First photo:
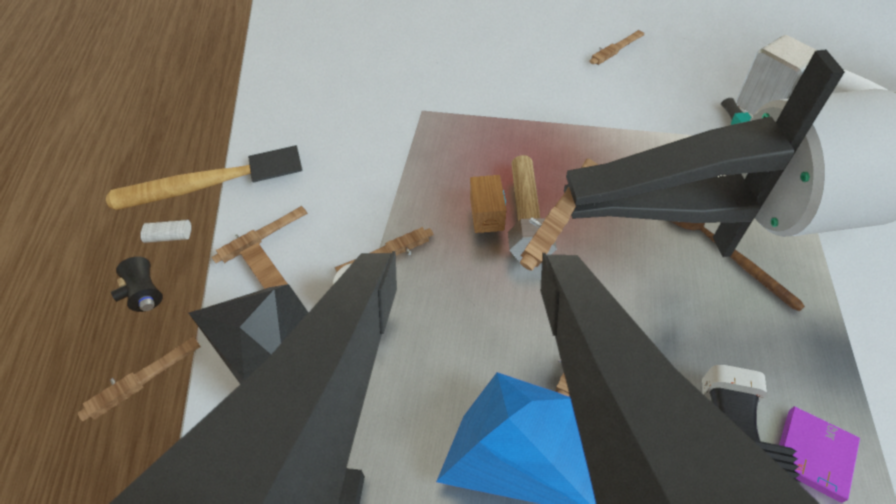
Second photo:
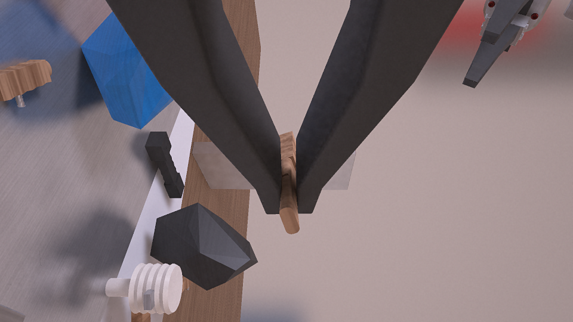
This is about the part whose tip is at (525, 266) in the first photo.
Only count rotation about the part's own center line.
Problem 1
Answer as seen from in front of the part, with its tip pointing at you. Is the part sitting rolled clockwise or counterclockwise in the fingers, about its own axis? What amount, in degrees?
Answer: Clockwise, 18°
